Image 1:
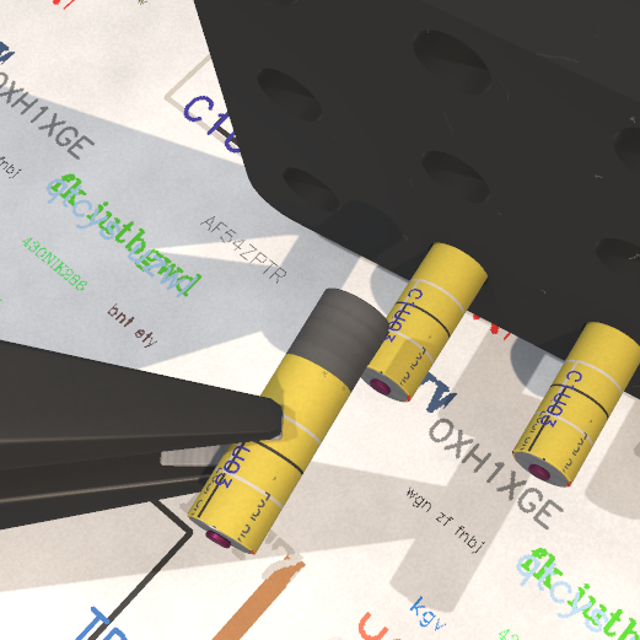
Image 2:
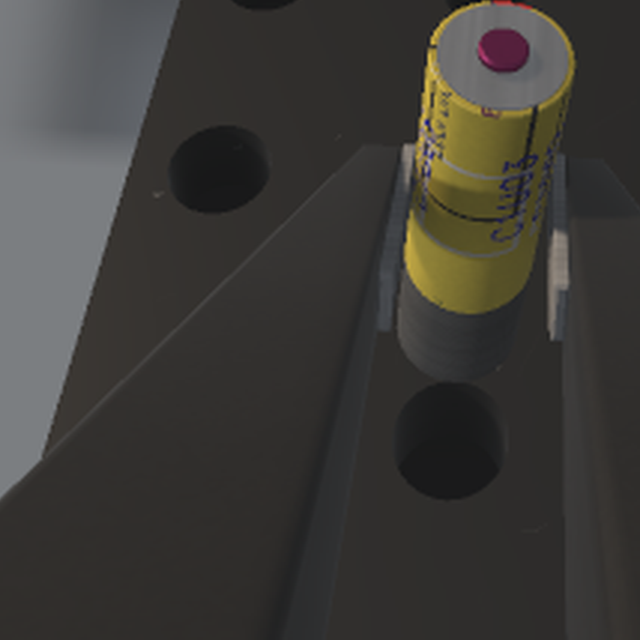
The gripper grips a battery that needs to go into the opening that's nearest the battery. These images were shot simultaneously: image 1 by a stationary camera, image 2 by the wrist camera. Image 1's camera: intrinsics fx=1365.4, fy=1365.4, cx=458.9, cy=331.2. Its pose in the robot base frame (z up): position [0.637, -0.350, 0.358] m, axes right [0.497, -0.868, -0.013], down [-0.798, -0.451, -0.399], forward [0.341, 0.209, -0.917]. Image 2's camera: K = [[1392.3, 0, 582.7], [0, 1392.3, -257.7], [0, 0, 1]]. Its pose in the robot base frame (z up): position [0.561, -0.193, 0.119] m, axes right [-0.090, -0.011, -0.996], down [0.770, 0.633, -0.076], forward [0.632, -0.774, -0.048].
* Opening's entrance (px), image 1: [455, 177]
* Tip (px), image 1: [358, 307]
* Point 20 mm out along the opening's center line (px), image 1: [404, 255]
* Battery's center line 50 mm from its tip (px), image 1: [220, 536]
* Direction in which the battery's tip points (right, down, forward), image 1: [0.48, -0.83, 0.30]
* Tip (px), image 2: [457, 324]
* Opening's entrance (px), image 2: [450, 438]
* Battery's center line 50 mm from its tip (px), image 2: [502, 54]
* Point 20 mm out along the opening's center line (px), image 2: [455, 366]
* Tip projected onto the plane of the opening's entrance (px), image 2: [449, 452]
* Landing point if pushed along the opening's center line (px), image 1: [447, 172]

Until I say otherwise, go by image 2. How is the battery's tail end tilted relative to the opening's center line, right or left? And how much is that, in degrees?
Right, 3 deg

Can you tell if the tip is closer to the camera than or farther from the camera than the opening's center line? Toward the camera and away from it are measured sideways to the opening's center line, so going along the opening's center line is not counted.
Closer

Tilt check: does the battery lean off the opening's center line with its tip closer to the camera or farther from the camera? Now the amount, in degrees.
Closer, 1 deg
